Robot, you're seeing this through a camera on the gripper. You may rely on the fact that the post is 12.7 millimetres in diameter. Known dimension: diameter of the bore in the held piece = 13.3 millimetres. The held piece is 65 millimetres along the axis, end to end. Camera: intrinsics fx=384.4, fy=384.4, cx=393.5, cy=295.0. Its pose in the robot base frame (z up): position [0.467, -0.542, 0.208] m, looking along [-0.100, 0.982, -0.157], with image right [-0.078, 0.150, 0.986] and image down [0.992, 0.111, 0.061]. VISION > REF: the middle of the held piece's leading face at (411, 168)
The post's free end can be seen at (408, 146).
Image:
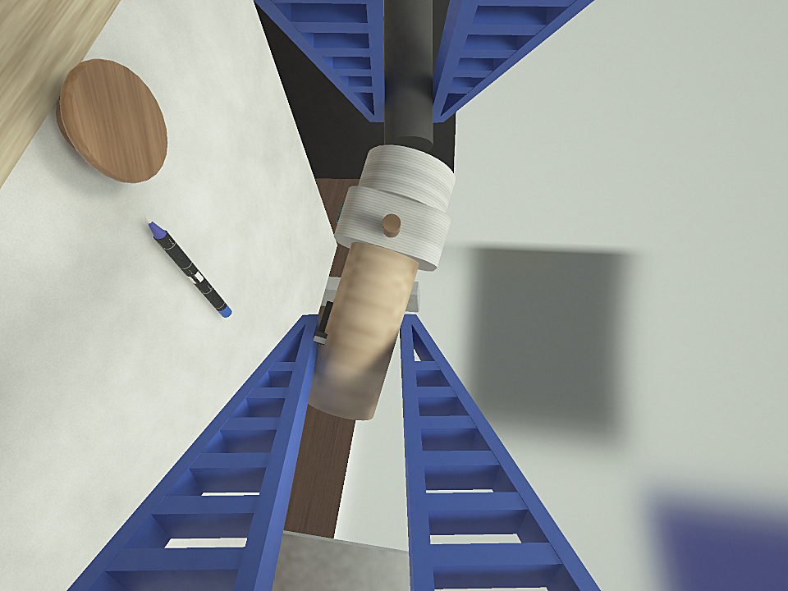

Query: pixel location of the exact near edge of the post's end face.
(408, 136)
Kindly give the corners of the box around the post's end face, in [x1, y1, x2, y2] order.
[384, 136, 432, 155]
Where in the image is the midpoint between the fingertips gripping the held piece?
(360, 323)
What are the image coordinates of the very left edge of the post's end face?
(384, 147)
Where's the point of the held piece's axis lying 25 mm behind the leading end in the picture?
(384, 258)
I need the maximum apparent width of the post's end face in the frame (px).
48 px
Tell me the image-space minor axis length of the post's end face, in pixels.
20 px
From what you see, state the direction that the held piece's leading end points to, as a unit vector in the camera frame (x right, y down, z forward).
[0.29, -0.96, 0.05]
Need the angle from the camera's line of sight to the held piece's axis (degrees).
68.6°
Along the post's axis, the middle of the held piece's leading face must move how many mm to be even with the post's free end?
5.2 mm
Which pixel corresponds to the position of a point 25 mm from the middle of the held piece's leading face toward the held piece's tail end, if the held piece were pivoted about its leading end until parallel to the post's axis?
(411, 262)
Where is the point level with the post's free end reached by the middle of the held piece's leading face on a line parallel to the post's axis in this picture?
(411, 148)
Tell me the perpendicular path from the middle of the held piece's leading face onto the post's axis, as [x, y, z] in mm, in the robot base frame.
[0.2, -1.4, -0.6]
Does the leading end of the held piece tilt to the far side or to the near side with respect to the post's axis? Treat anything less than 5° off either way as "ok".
ok
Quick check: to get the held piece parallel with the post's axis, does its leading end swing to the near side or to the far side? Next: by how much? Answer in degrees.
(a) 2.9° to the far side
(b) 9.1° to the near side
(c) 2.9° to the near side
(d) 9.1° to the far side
c
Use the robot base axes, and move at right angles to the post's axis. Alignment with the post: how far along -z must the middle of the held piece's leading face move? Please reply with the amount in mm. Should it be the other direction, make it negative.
0.6
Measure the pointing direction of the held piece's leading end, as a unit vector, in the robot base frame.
[-0.98, -0.01, 0.22]
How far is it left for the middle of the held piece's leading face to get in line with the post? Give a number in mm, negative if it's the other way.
0.8
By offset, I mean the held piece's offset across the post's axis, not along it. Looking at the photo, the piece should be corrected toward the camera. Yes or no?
Yes
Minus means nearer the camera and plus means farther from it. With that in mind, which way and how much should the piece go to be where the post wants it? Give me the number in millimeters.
-1.4 mm
